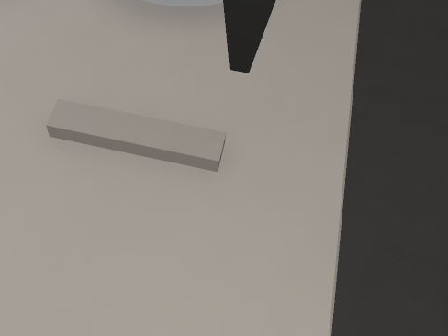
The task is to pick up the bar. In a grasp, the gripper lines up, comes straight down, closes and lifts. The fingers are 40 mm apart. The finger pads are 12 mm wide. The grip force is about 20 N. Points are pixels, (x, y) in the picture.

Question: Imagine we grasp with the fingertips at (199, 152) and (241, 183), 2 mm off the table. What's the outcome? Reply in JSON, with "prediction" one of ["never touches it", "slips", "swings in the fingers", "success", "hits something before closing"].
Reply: {"prediction": "hits something before closing"}
